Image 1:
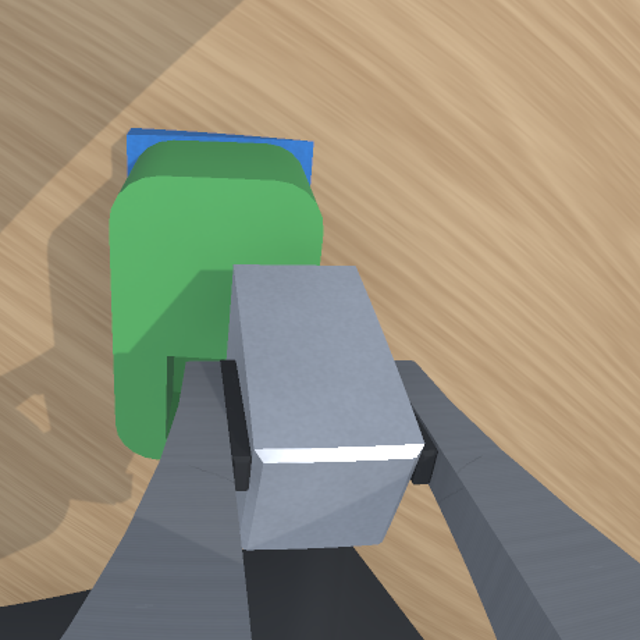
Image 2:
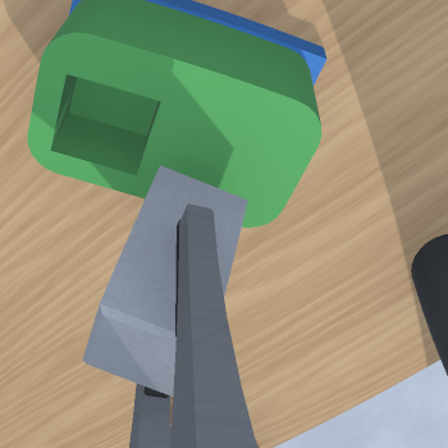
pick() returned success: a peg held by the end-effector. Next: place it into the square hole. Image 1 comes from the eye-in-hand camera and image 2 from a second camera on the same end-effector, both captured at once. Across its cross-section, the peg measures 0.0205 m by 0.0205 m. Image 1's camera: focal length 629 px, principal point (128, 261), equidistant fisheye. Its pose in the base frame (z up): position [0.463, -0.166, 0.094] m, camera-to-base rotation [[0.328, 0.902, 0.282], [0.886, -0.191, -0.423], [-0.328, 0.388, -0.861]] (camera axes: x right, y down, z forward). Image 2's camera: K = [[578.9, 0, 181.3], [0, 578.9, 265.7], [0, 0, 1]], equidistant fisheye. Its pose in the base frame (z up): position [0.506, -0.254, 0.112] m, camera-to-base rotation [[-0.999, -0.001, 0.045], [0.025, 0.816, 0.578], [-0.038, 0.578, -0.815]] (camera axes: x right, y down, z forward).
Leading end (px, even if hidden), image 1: (288, 312)
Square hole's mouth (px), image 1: (218, 402)
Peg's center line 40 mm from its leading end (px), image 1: (325, 498)
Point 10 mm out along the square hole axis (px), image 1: (216, 434)
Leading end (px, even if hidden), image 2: (191, 210)
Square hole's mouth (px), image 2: (102, 126)
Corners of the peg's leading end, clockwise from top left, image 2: (164, 167), (242, 198), (215, 250), (145, 222)
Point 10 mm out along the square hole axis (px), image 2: (93, 151)
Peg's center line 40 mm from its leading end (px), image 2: (143, 351)
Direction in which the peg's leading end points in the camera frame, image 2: [0.24, -0.71, 0.66]
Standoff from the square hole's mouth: 6.3 mm
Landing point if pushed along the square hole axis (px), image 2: (193, 194)
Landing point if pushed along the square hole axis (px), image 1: (285, 295)

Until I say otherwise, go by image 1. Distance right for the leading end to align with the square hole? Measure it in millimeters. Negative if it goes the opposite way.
-13.6

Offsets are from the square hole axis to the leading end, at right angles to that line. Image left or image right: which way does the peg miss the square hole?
Image right

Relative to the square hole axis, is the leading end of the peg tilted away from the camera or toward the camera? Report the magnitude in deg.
Toward, 8°

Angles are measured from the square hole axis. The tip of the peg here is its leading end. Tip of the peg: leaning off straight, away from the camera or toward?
Toward

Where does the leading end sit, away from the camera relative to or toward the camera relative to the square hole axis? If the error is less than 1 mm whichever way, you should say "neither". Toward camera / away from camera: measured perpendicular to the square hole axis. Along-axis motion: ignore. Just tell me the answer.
Toward

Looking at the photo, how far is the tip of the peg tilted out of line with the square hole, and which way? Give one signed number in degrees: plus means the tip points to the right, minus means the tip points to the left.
-3°

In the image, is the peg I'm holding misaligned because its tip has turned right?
No

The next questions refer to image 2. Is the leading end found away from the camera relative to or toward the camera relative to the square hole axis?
Away

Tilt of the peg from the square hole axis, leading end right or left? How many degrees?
Right, 8°
